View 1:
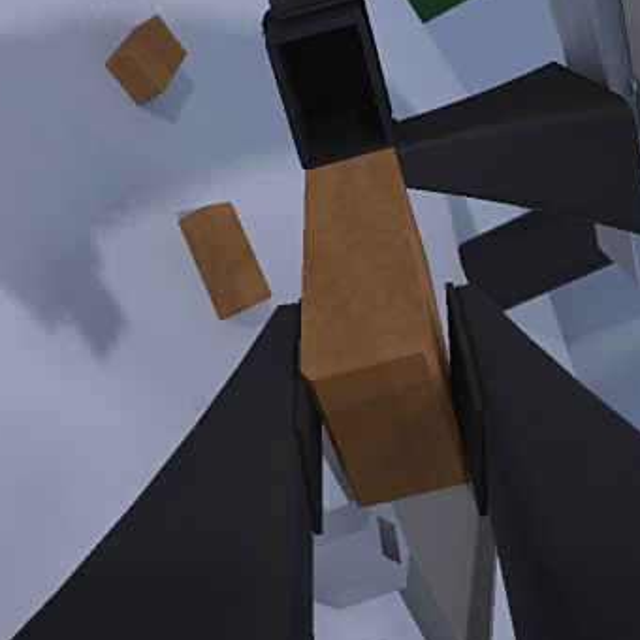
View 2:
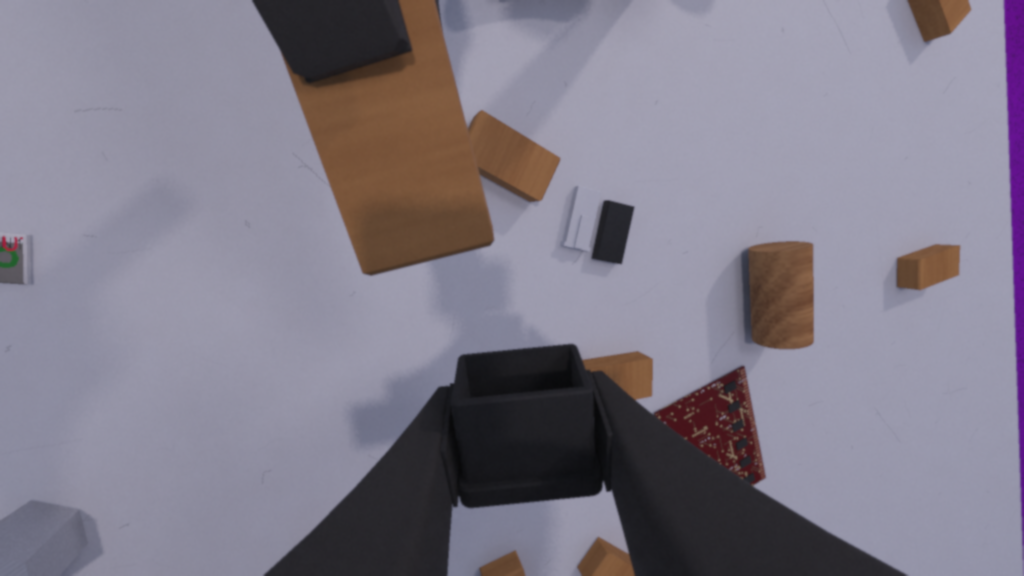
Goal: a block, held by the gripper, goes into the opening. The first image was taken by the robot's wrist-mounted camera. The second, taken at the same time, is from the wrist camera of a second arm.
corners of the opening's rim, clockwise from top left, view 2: (464, 356), (570, 346), (584, 386), (458, 399)
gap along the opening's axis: 2.61 cm
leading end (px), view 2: (434, 253)
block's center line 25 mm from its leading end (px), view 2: (387, 99)
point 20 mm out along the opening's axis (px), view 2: (510, 276)
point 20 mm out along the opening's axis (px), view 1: (336, 129)

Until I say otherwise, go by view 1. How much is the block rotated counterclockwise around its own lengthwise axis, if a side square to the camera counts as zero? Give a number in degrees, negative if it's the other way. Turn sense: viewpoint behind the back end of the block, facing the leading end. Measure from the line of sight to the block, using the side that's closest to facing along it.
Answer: 10
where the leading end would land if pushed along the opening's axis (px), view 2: (455, 380)

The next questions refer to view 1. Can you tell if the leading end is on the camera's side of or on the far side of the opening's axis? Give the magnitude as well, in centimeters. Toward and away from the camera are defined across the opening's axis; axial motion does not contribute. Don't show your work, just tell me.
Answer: far side, 1.23 cm
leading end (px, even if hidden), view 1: (368, 214)

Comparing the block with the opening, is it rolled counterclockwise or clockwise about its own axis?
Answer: counterclockwise

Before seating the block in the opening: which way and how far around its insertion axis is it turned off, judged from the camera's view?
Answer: counterclockwise 2°
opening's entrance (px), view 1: (332, 95)

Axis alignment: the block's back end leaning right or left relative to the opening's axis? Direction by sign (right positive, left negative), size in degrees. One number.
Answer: -2

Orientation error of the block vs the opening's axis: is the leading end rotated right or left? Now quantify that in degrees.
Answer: right, 2°
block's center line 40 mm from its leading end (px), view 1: (390, 421)
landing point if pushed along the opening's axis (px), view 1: (357, 156)

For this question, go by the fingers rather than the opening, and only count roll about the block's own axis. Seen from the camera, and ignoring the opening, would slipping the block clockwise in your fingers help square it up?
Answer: Yes
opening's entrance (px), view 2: (519, 370)

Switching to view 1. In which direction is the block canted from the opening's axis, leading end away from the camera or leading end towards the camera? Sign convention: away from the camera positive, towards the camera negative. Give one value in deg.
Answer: -9

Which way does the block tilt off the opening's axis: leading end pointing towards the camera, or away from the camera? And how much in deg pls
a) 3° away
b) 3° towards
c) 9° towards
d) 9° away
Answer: c

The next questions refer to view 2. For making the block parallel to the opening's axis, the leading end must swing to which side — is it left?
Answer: yes

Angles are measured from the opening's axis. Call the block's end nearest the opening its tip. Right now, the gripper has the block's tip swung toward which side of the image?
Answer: Right
